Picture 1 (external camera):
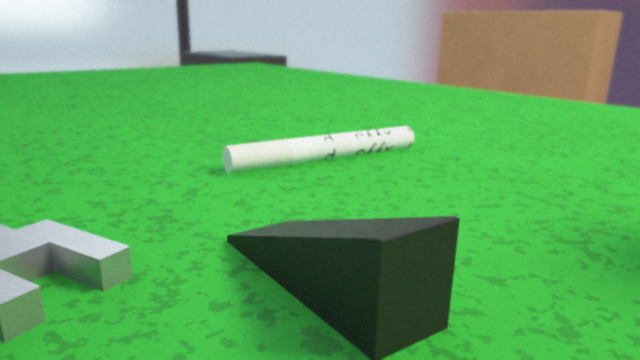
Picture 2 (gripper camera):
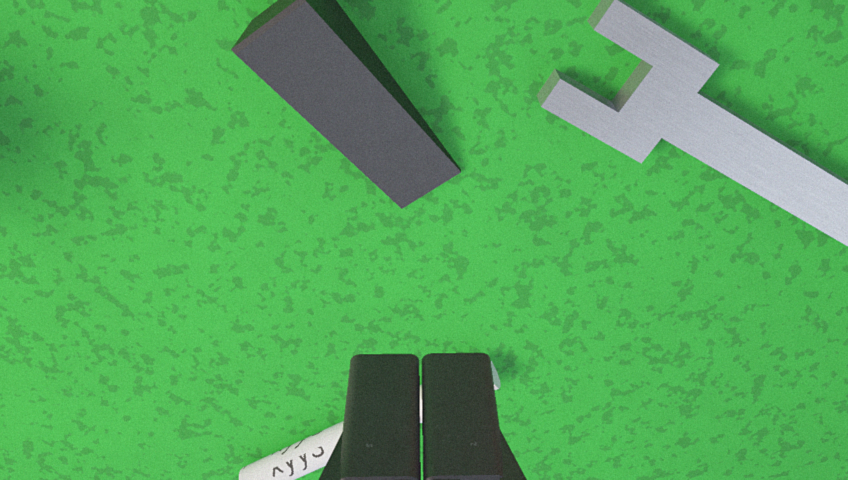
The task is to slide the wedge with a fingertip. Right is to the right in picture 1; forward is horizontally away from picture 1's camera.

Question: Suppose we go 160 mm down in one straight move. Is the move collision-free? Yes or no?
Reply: Yes
